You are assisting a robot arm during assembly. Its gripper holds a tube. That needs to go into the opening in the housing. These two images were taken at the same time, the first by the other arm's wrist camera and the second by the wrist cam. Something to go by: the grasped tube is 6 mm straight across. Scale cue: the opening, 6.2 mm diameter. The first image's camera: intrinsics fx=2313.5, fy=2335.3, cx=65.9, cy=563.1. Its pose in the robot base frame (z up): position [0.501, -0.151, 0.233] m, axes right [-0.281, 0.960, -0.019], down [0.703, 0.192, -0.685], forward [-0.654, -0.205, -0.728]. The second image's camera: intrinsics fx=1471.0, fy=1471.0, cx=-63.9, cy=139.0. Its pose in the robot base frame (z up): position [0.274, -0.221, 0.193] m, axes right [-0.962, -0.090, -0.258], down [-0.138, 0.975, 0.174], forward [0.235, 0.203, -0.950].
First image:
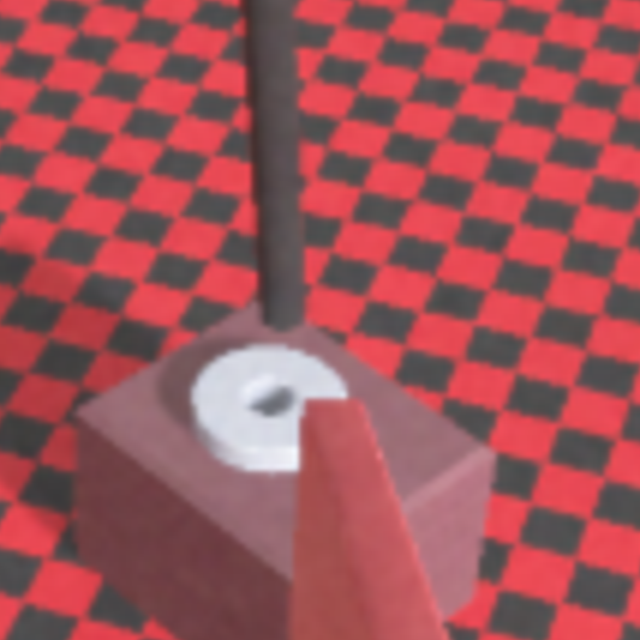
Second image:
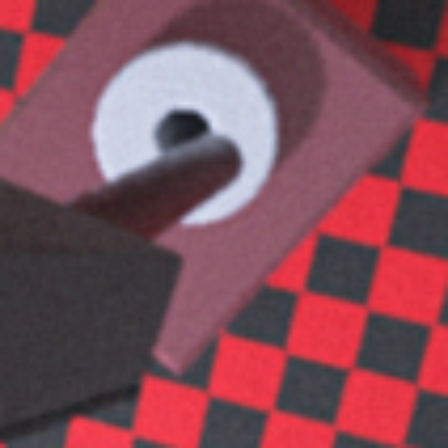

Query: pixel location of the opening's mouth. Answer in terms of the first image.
[269, 396]
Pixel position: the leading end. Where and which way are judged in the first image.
[283, 313]
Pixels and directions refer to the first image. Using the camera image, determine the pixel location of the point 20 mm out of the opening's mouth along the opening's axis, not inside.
[276, 274]
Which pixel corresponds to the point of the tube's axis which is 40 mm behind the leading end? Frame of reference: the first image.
[271, 65]
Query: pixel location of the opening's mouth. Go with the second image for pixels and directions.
[184, 135]
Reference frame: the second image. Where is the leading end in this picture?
[214, 162]
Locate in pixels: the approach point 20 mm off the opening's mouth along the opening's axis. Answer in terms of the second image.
[164, 170]
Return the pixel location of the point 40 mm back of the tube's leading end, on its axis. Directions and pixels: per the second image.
[113, 221]
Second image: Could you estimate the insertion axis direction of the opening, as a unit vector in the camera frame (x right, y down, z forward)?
[0.26, -0.17, 0.95]
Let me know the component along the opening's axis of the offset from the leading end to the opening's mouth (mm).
10.5 mm
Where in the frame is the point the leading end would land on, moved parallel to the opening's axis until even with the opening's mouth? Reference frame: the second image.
[222, 143]
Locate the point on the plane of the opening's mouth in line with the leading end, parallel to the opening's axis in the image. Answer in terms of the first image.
[279, 376]
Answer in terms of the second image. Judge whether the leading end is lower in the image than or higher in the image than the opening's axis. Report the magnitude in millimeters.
Lower, 0.8 mm
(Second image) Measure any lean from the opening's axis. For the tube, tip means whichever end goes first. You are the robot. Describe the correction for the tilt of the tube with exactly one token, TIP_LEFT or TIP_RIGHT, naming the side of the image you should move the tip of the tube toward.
TIP_LEFT
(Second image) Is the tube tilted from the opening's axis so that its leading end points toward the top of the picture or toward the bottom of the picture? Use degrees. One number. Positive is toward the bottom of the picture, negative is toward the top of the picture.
4
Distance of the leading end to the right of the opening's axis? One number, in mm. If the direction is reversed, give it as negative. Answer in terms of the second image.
4.1
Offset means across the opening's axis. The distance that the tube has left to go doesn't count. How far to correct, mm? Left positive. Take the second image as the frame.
4.1 mm
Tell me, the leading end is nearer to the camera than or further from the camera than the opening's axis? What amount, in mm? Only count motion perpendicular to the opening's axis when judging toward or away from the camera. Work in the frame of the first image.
Further, 4.0 mm
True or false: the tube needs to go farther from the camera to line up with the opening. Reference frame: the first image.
False
